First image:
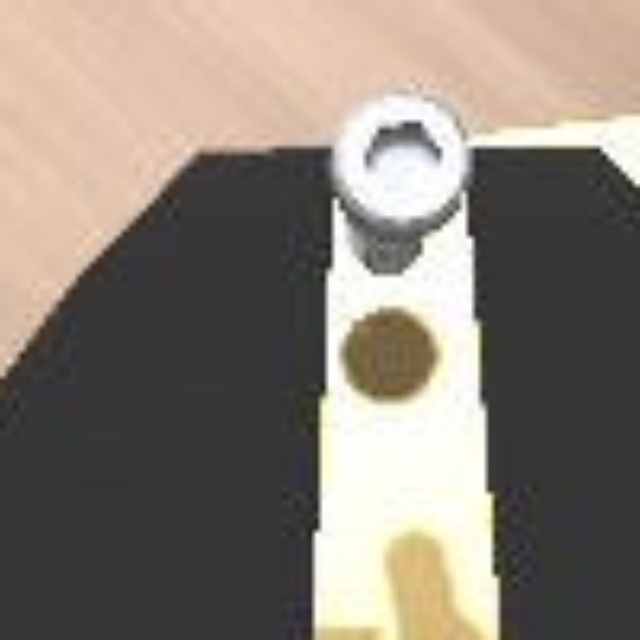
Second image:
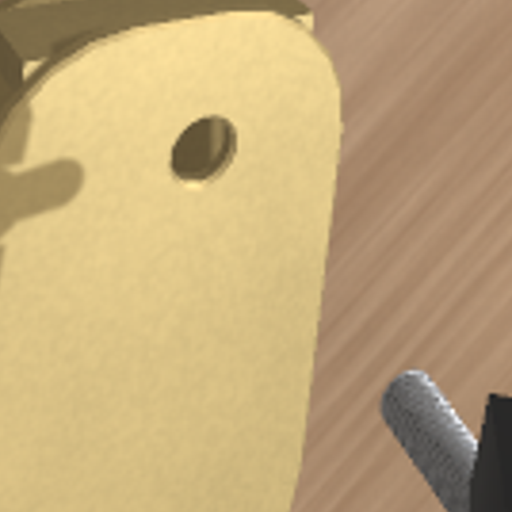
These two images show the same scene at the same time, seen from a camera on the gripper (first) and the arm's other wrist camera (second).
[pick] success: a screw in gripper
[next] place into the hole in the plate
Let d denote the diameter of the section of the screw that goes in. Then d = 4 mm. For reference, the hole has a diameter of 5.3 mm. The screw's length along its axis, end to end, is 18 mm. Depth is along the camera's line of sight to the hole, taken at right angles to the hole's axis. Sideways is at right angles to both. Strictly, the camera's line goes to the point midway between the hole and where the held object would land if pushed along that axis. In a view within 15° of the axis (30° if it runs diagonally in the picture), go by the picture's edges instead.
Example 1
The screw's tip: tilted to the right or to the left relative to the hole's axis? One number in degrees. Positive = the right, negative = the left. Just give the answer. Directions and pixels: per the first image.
-2.9
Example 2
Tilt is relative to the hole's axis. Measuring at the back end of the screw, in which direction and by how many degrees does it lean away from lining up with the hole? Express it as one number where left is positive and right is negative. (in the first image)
-2.9°
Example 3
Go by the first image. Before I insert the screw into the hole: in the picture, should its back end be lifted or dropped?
Lifted
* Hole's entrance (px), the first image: (390, 355)
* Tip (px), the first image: (385, 238)
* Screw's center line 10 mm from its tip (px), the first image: (394, 197)
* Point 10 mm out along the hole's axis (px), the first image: (389, 320)
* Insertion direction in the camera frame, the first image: [0.01, 0.31, 0.95]
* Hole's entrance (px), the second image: (203, 152)
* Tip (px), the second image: (404, 395)
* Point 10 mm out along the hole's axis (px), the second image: (259, 216)
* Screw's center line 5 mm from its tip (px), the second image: (440, 445)
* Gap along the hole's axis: 33.0 mm
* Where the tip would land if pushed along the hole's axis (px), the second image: (194, 152)
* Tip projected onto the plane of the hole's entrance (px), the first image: (389, 368)
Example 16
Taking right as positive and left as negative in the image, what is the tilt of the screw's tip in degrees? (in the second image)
4.0°
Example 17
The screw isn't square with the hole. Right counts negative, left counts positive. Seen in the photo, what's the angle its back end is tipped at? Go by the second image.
4.0°
